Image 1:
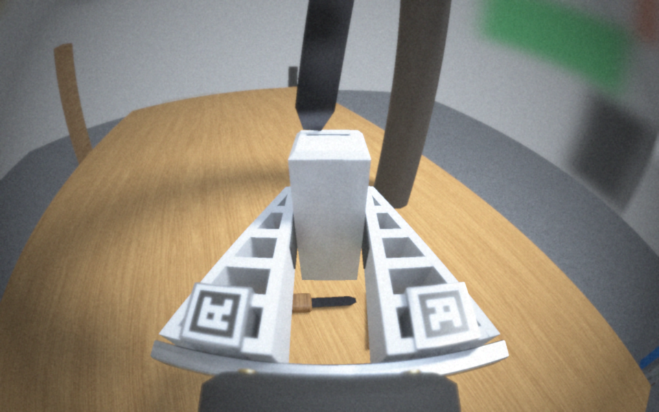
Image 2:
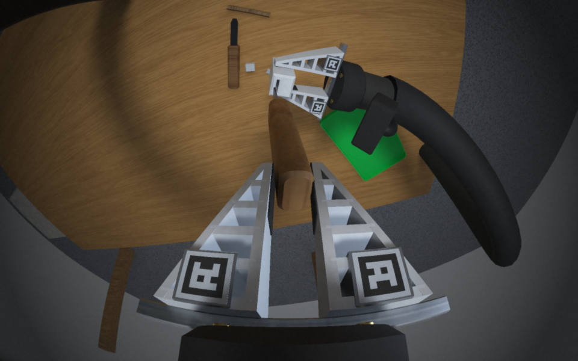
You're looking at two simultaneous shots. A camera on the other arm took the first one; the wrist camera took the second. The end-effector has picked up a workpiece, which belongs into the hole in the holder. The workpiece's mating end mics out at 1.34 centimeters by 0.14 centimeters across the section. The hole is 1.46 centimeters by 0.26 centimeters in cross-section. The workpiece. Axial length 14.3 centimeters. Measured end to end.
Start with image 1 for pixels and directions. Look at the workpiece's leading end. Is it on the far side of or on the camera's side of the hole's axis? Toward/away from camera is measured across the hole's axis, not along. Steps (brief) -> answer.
Image 1: tip at (312, 130), hole at (327, 133)
Image 2: tip at (273, 91), hole at (277, 86)
Let g be the gap along the axis, d the offset away from image 1's camera, and s the offset to the right in image 1
s ≈ -5.3 mm
In image 1 it looks 1.4 mm out along the axis: 0.94 g + 0.34 d + 0.01 s = 1.4
In image 2 it looks -3.6 mm across the axis (right is positive): -0.98 d + 0.2 s = -3.6
Solving: g = 0.6 mm, d = 2.6 mm
Answer: Far side
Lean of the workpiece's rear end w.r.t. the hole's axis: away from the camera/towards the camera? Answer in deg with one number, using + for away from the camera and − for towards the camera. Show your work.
If it were straight, the workpiece would be seen about 71° from end-on
It's seen about 69° from end-on
Its rear end leans 71 - 69 = 2° towards the camera, so its tip points away from the camera
Answer: -2
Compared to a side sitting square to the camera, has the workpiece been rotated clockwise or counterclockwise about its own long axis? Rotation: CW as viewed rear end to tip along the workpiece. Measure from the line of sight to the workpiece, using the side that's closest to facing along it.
Counterclockwise
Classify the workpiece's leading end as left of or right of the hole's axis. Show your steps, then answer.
Tip at (312, 130), hole at (327, 133)
Gap along the axis ≈ 0.6 mm
Pushed straight in, it lands at (312, 131)
Its miss has a component of 15.5 px left
Scale that way ≈ 2.91 px/mm
Offset = 15.5 / 2.91 = 5.3 mm
Answer: Left
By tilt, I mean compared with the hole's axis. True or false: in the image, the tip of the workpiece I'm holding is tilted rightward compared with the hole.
False
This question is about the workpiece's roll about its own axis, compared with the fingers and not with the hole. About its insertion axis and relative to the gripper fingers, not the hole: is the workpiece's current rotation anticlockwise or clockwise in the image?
clockwise
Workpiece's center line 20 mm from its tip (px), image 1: (319, 73)
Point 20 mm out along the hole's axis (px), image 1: (327, 75)
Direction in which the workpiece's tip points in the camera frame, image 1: [-0.15, 0.78, 0.61]
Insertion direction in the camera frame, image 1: [0.00, 0.80, 0.60]
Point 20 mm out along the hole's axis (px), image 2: (277, 95)
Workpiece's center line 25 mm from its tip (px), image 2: (275, 99)
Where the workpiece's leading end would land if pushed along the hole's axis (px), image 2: (273, 91)
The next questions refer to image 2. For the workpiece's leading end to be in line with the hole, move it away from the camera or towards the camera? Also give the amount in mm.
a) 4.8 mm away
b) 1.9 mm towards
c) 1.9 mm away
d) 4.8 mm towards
d
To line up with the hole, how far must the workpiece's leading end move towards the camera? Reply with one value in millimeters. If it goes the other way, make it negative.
4.8
